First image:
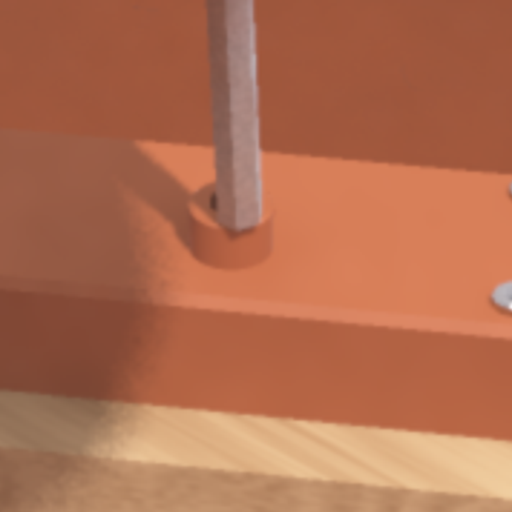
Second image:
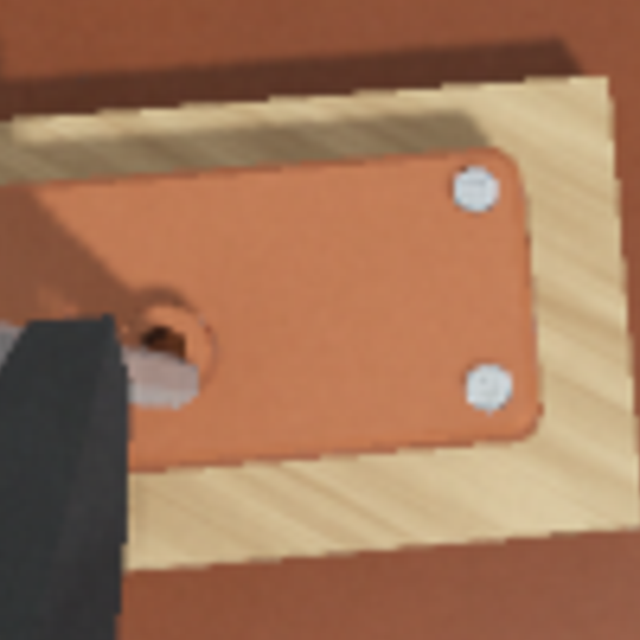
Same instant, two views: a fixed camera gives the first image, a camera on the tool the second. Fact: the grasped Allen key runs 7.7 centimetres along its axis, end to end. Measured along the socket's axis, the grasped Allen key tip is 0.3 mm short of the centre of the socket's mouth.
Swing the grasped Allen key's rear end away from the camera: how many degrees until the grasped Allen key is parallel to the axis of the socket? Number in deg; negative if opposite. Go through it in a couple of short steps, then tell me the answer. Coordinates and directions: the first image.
Tip at (240, 218)
30 mm back along its center line: (230, 20)
If it were straight, that would be at (245, 15)
The difference has a component of 5.2 px nearer to the camera
At about 4.59 px/mm, that's 5.2 / 4.59 = 1.1 mm
Its rear end leans asin(1.1 / 30) = 2° that way, so its tip points further from the camera
=> 2

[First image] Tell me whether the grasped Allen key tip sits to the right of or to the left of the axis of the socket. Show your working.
Tip at (240, 218), socket at (231, 202)
Gap along the axis ≈ 0.3 mm
Pushed straight in, it lands at (240, 220)
Its miss has a component of 9.1 px to the right
Scale that way ≈ 8.1 px/mm
Offset = 9.1 / 8.1 = 1.1 mm
=> Right

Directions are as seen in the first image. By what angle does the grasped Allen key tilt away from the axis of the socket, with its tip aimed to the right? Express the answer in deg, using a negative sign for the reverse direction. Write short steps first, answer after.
Tip at (240, 218)
30 mm back along its center line: (230, 20)
If it were straight, that would be at (245, 15)
The difference has a component of 15.1 px to the left
At about 8.39 px/mm, that's 15.1 / 8.39 = 1.8 mm
Its rear end leans asin(1.8 / 30) = 3° that way, so its tip points to the right
=> 3

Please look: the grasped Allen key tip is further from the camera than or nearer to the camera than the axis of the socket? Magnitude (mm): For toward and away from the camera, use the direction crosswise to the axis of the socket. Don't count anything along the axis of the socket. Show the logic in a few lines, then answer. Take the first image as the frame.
The first image: tip at (240, 218), socket at (231, 202)
The second image: tip at (177, 382), socket at (161, 350)
Let g be the gap along the axis, d the offset away from the first image's camera, and s the offset to the right in the first image
s ≈ 1.1 mm
In the first image it looks -2.0 mm out along the axis: 0.81 g + 0.58 d = -2.0
In the second image it looks 2.4 mm across the axis (down is positive): -0.8 d - 0.6 s = 2.4
Solving: g = 0.3 mm, d = -3.8 mm
=> 3.8 mm nearer
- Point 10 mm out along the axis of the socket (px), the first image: (233, 136)
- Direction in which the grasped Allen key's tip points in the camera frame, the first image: [0.08, 0.75, 0.65]
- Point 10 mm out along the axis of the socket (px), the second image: (141, 341)
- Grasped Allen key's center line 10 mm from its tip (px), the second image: (152, 378)
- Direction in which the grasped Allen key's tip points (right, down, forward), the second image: [0.01, 0.10, 1.00]
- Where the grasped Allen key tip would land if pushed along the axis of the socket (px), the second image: (177, 382)

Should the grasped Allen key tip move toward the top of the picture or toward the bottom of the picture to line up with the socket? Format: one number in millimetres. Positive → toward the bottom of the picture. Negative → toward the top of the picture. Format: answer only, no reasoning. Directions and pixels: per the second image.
-3.6

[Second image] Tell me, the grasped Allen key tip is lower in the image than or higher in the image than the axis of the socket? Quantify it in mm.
3.6 mm lower
